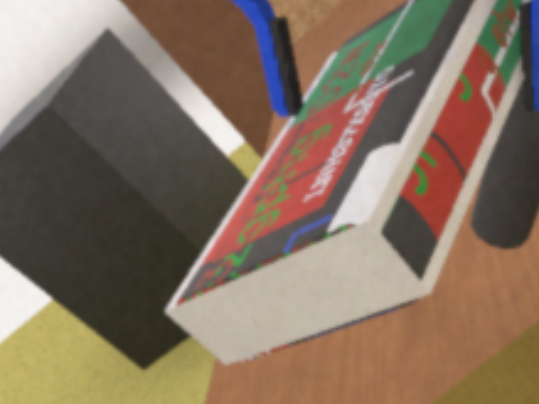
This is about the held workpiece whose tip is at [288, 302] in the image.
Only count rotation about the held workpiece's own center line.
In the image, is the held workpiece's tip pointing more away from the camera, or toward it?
Toward
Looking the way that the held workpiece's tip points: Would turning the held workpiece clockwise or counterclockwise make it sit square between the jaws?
Counterclockwise
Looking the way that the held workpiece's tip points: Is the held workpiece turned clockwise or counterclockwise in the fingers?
Clockwise
